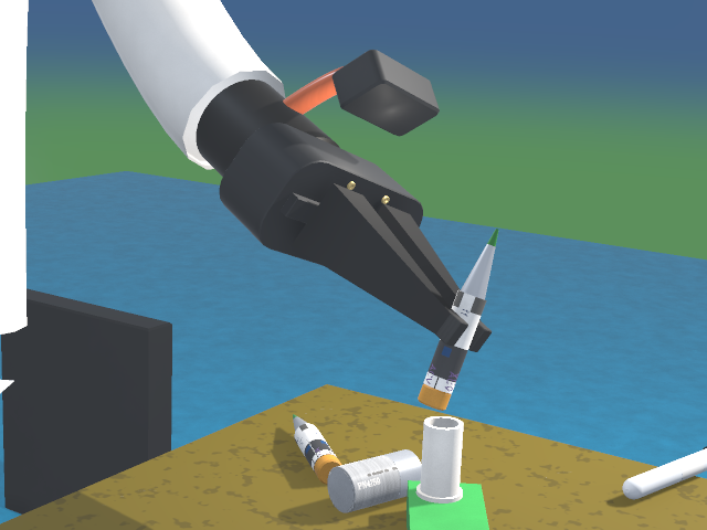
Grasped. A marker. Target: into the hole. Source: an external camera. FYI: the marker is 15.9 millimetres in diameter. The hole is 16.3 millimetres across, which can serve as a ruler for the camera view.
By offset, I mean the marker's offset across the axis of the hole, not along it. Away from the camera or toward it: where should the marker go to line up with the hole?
Away from it
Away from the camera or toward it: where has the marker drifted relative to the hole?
Toward it
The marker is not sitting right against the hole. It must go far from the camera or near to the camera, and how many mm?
Far from the camera, by 11 mm.
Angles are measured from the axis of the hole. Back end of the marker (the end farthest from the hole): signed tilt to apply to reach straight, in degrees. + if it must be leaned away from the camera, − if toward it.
-12°
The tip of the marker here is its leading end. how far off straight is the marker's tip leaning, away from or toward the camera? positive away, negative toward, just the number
-12°
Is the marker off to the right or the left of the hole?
It's off to the left.
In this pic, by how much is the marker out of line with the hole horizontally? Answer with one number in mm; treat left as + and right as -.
+7 mm
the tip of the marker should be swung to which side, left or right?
right
